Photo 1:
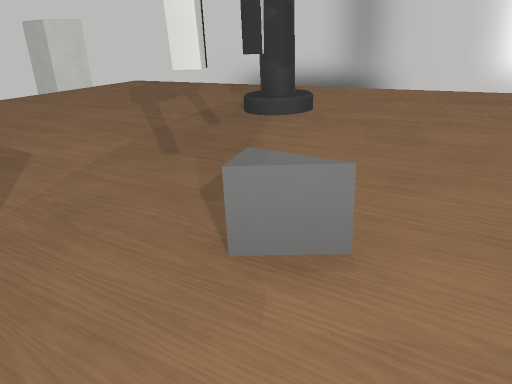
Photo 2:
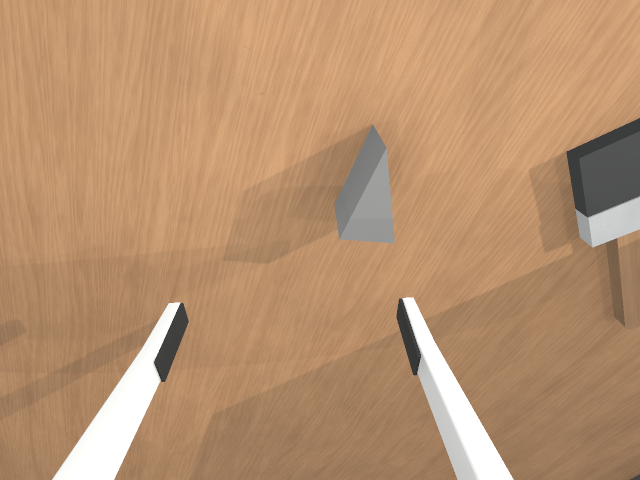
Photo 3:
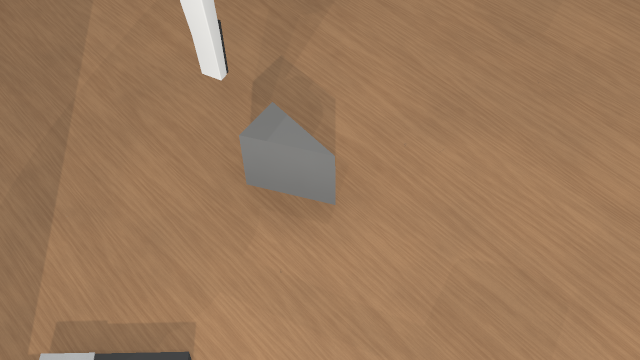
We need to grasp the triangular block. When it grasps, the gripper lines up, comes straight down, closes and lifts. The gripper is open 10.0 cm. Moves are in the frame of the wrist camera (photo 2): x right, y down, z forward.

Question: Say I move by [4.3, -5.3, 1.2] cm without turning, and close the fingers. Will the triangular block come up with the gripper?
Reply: No.
